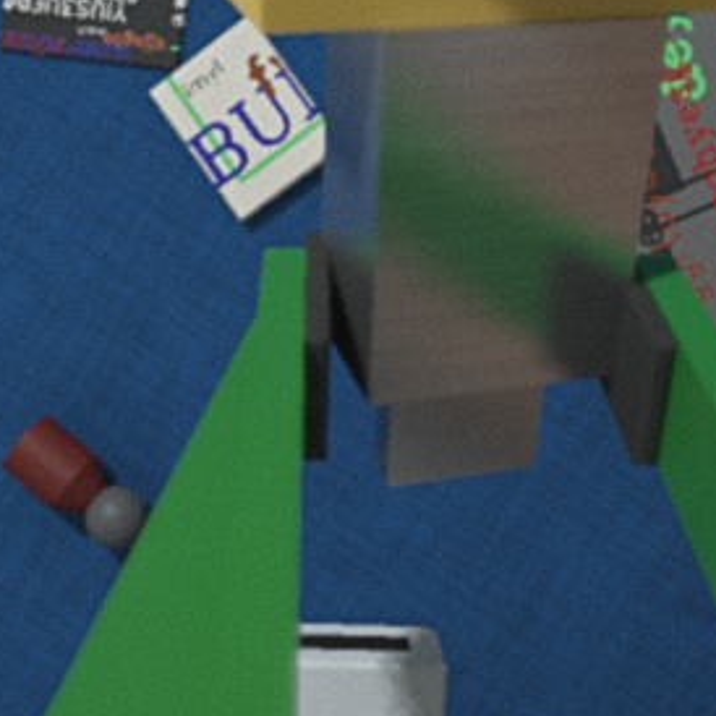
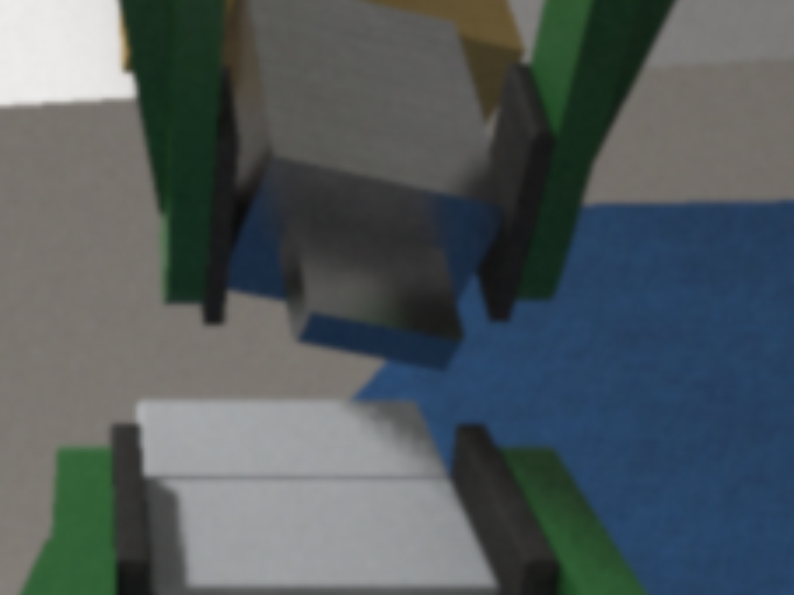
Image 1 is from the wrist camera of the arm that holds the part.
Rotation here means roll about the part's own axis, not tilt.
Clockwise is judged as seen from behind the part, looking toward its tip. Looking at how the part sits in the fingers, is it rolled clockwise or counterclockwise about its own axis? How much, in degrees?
15° counterclockwise
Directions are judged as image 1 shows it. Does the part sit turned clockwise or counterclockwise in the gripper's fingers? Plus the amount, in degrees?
15° counterclockwise
